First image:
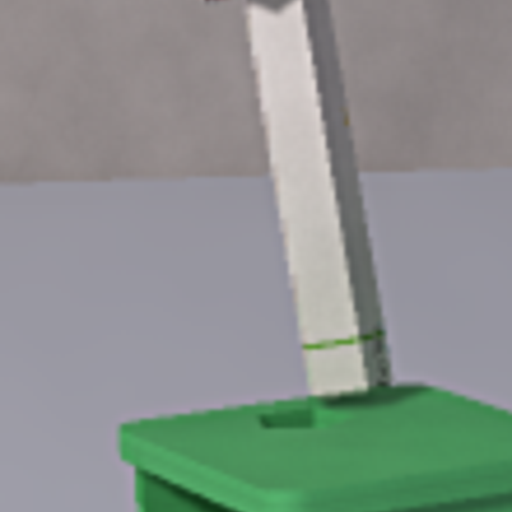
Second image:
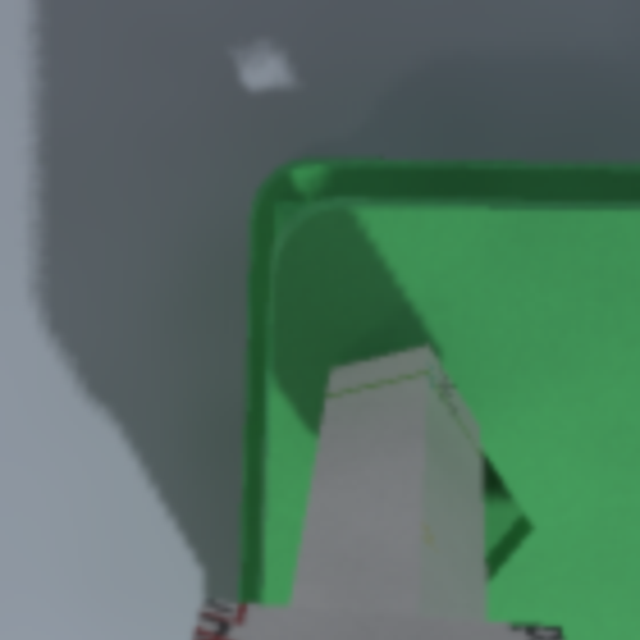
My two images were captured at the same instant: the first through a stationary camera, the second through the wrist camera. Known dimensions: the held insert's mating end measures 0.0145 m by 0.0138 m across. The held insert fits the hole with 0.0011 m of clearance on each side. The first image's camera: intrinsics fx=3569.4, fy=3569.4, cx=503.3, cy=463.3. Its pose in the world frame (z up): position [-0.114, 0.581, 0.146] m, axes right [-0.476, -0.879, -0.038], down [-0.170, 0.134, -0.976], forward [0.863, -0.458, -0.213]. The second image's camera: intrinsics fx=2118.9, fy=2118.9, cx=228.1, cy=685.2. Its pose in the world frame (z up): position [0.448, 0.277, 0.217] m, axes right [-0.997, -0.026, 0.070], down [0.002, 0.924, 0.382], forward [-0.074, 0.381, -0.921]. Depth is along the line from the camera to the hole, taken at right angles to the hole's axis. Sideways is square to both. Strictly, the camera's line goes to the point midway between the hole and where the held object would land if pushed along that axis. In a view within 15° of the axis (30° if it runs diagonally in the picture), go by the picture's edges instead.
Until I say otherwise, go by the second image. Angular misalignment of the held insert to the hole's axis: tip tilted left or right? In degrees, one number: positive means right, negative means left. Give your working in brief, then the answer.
Tip at [396, 418]
30 mm back along its center line: [387, 539]
If it were straight, that would be at [451, 521]
The difference has a component of 65.2 px left
At about 12.9 px/mm, that's 65.2 / 12.9 = 5.1 mm
Its tail end leans asin(5.1 / 30) = 10° that way, so its tip points right
Answer: 10
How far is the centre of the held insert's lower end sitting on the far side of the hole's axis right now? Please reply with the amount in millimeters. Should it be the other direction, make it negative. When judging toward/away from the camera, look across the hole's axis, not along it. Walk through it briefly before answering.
The second image: tip at [396, 418], hole at [440, 527]
The first image: tip at [349, 392], hole at [303, 418]
Let g be the gap along the axis, d the offset away from the second image's camera, and s the offset to the right in the second image
s ≈ 1.0 mm
In the second image it looks -10.6 mm out along the axis: 0.35 g + 0.94 d - 0.01 s = -10.6
In the first image it looks 4.0 mm out along the axis: 0.98 g - 0.16 d - 0.12 s = 4.0
Solving: g = 2.2 mm, d = -12.1 mm
Answer: -12.1
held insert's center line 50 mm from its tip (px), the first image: [299, 97]
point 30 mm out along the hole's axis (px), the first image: [294, 239]
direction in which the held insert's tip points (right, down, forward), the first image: [0.16, 0.98, 0.09]
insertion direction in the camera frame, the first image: [0.04, 0.98, 0.21]
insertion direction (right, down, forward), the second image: [-0.07, -0.38, 0.92]
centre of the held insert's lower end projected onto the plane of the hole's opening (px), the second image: [392, 412]
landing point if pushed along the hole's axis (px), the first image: [350, 405]
